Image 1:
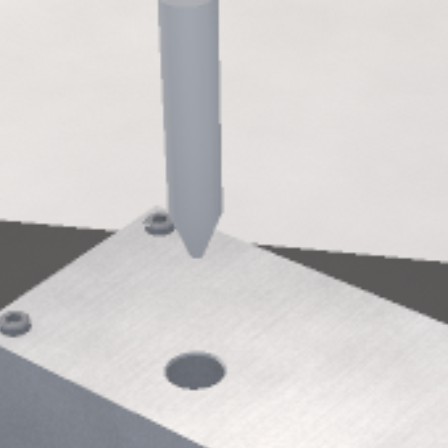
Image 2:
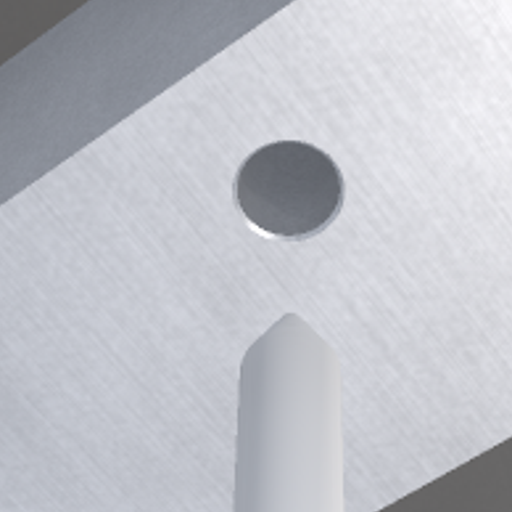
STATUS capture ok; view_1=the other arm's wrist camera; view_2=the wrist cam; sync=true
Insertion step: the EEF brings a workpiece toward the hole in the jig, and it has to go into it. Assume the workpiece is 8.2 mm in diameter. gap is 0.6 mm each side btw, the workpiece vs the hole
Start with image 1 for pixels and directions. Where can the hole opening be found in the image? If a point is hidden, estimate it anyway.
(195, 370)
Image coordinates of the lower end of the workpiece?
(196, 255)
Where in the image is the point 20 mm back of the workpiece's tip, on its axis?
(192, 131)
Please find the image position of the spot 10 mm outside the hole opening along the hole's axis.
(193, 318)
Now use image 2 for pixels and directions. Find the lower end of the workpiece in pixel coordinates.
(291, 323)
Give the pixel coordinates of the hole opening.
(288, 191)
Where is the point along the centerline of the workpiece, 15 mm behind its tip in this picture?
(289, 426)
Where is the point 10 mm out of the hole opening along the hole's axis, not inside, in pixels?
(287, 247)
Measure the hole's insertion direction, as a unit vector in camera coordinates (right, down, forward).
[0.03, -0.65, 0.76]
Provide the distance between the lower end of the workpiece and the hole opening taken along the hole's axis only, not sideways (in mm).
21 mm
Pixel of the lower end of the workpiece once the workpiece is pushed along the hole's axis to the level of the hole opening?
(292, 201)
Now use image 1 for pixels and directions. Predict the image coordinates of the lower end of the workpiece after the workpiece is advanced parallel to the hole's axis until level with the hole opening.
(200, 367)
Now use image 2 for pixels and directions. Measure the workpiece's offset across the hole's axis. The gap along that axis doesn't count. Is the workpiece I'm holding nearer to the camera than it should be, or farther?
It's farther than it should be.
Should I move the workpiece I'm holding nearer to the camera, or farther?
I should move it nearer.
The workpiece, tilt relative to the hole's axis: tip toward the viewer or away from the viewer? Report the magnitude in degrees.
0°
